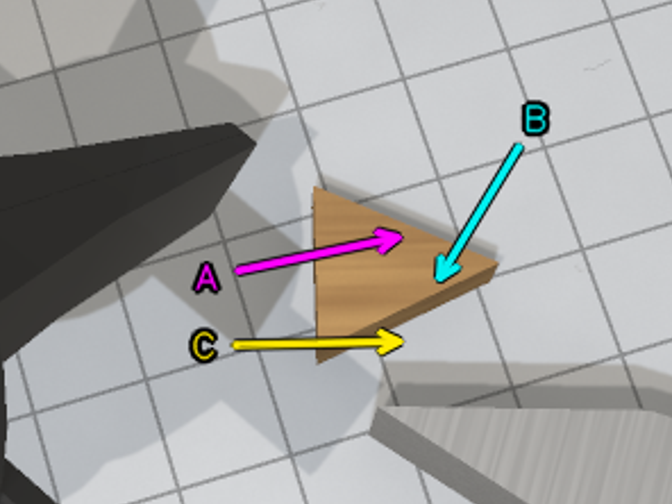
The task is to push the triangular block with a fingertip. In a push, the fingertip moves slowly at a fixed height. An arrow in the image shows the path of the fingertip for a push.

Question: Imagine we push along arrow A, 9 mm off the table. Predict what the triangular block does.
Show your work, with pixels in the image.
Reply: The push goes from [238, 270] to [397, 237].
In the image, it goes mostly right.
The center of mass is at [374, 275].
The push's line passes above the center of mass.
Pushing right, above the center of mass, turns it clockwise.
Answer: It slides, and turns clockwise by about 40° (seen from above).
